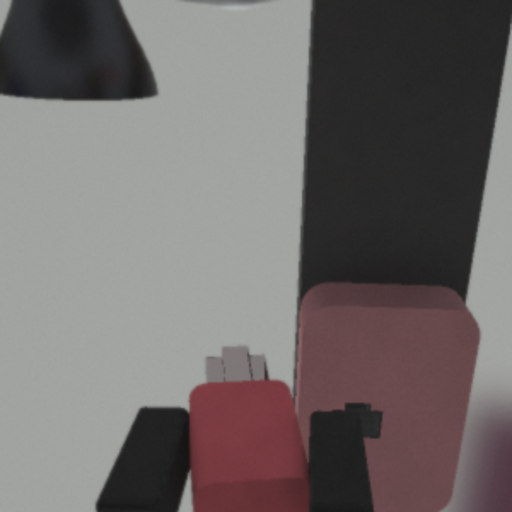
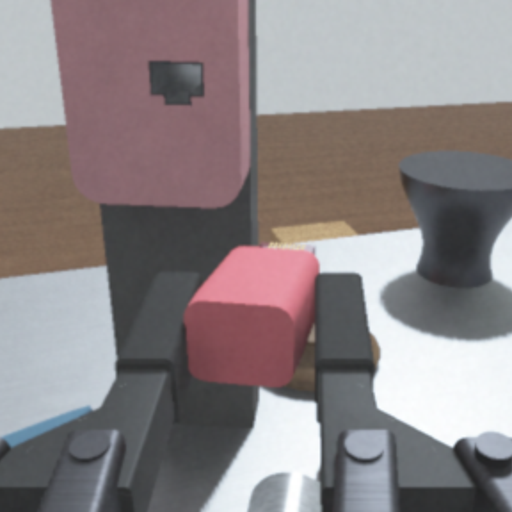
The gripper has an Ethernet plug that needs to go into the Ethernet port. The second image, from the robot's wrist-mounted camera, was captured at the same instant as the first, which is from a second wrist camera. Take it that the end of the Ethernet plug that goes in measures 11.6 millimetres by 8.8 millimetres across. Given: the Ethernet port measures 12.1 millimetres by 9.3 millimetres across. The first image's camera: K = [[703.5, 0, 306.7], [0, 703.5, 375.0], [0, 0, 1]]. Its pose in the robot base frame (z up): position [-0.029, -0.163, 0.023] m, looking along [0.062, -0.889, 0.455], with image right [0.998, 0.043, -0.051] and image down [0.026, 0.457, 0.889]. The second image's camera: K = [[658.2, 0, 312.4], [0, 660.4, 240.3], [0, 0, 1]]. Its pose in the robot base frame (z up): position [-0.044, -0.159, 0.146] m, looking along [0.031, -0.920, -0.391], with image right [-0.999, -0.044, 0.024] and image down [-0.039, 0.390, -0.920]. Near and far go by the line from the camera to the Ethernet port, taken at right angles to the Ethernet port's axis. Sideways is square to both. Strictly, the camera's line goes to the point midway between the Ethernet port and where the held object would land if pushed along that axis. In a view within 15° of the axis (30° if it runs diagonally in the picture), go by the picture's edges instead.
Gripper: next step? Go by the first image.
Swing the Ethernet plug's back end 5.8° left and 5.8° to the near side, pivoting on its leading end. Move the Ethernet plug 26 mm right and 35 mm to the far side. Then push it straight in.
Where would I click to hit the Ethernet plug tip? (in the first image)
[235, 369]
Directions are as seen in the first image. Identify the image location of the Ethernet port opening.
[356, 424]
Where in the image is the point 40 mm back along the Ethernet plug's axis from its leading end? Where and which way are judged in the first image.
[252, 507]
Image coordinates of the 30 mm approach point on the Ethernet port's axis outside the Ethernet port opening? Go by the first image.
[370, 492]
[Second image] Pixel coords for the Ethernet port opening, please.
[176, 78]
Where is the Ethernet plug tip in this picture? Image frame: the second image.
[288, 257]
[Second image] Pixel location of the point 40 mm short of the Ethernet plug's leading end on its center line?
[241, 339]
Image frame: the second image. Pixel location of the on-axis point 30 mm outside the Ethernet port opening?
[142, 103]
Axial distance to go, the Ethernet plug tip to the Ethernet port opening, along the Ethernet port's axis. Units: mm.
33 mm
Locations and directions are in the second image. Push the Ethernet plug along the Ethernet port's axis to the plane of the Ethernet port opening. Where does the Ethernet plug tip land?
[298, 205]
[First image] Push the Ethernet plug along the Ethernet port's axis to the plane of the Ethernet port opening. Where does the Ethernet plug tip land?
[241, 308]
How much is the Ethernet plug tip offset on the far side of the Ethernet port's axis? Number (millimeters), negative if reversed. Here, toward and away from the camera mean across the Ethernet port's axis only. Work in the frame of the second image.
13
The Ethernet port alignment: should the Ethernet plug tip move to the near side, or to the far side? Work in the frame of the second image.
near side
